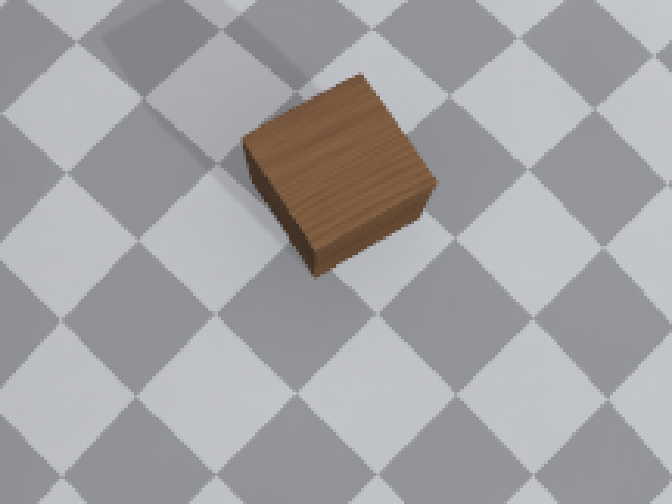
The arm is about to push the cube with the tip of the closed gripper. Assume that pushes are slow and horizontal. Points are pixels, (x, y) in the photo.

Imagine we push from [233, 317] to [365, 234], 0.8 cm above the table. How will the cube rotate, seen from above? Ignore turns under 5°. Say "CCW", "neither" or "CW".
CCW
